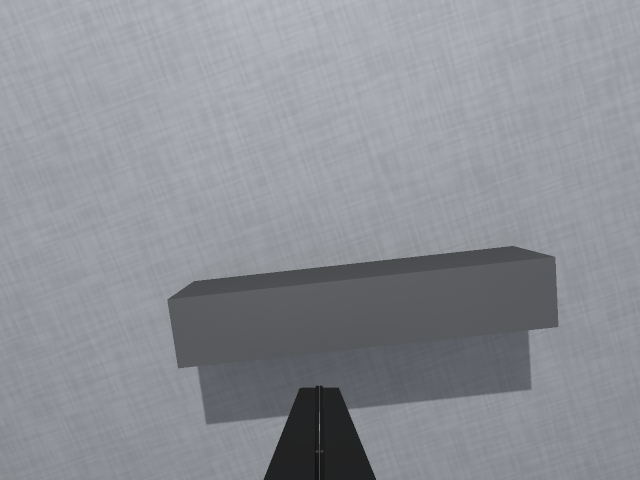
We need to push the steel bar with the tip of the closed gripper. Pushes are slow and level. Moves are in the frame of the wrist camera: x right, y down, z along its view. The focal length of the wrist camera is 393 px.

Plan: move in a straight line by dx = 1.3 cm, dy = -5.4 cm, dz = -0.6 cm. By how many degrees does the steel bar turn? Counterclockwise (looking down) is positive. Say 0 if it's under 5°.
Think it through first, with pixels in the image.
The push goes from (319, 402) to (357, 246).
In the image, it goes mostly up.
The center of mass is at (359, 302). Projected to the push's height, it's at (362, 308).
The push's line passes left of the center of mass.
Pushing up, left of the center of mass, turns it clockwise.
Answer: -26

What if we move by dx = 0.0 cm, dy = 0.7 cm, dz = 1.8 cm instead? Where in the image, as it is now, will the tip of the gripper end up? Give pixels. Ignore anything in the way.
(319, 400)

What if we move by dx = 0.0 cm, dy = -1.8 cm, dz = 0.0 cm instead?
(319, 350)
